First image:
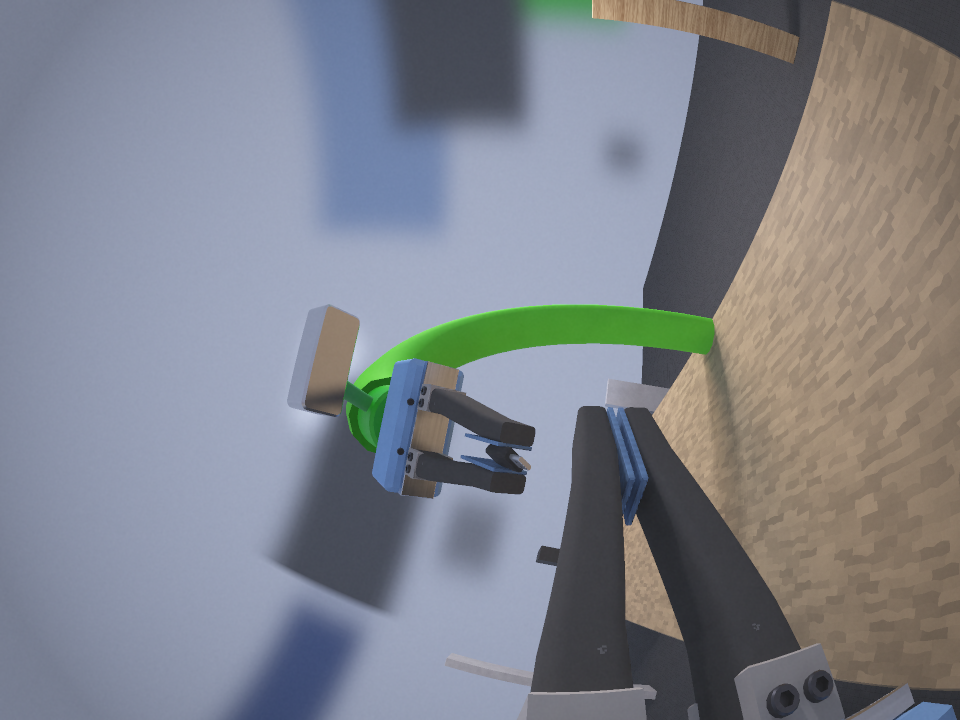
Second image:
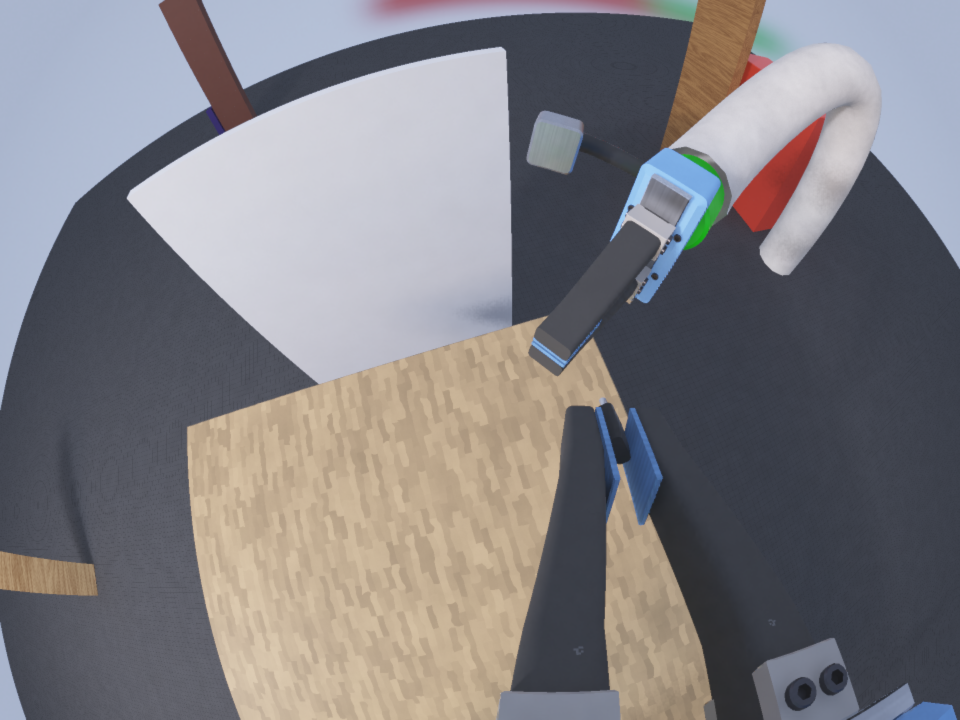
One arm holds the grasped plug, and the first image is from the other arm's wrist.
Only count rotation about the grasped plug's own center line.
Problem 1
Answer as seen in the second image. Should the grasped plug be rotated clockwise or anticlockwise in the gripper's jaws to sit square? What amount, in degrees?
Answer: clockwise, 31°
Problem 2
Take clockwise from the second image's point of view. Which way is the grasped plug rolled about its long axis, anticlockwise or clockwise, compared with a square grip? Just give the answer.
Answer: anticlockwise
